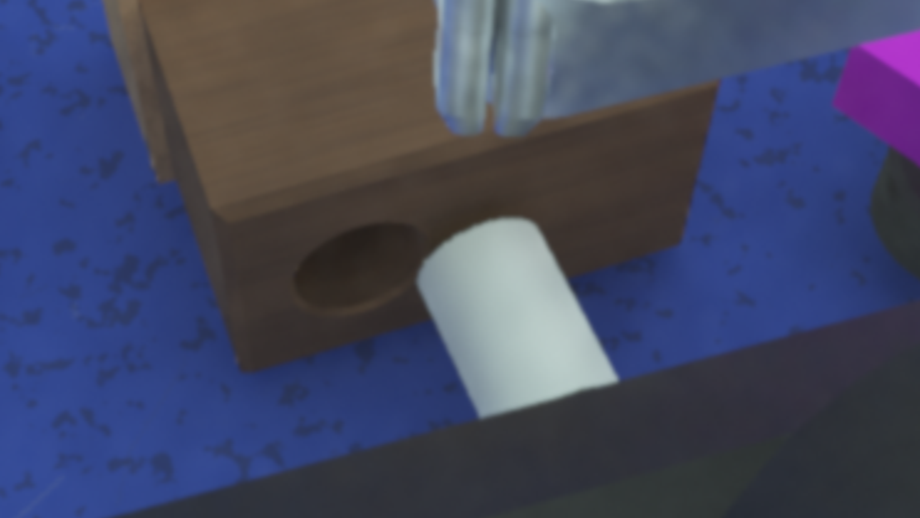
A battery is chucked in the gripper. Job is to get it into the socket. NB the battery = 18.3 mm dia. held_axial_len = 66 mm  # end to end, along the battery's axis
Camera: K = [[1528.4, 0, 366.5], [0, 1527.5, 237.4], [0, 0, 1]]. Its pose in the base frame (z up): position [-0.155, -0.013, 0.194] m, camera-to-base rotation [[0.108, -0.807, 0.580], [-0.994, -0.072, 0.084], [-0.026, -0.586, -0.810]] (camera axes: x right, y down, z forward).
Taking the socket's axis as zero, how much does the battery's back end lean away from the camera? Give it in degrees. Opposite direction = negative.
+5
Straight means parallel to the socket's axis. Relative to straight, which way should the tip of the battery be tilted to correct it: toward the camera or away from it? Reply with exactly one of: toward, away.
away
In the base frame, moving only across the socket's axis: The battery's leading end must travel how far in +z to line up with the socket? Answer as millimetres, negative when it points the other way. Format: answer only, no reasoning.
+2
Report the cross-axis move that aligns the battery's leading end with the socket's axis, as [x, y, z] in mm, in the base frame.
[-6.8, 14.8, 1.8]
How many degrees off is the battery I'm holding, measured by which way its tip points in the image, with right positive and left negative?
-2°
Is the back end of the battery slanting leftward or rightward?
It slants rightward.
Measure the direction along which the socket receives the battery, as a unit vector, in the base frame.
[0.91, 0.42, 0.00]
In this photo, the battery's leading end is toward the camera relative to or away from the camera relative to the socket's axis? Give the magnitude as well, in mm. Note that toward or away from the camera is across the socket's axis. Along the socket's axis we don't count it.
6 mm away
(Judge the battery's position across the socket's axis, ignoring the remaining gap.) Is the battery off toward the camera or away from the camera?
away from the camera
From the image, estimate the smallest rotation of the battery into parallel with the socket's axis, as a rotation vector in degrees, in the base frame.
[-2, 4, -3]
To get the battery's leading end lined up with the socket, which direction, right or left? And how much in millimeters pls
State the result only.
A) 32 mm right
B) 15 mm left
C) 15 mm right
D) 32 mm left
B
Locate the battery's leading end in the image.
(477, 257)
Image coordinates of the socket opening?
(361, 270)
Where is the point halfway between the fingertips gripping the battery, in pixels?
(566, 448)
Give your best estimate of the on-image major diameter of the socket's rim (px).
137
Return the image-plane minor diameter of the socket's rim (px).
75
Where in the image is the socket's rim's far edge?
(377, 303)
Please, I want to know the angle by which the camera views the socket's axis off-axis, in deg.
57
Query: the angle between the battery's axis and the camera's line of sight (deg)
63
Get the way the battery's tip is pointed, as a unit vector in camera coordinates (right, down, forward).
[-0.36, -0.79, 0.49]
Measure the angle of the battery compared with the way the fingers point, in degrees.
55
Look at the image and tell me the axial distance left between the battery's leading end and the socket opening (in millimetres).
2
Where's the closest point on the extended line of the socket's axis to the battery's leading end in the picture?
(365, 282)
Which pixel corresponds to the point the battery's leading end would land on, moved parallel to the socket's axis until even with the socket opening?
(472, 246)
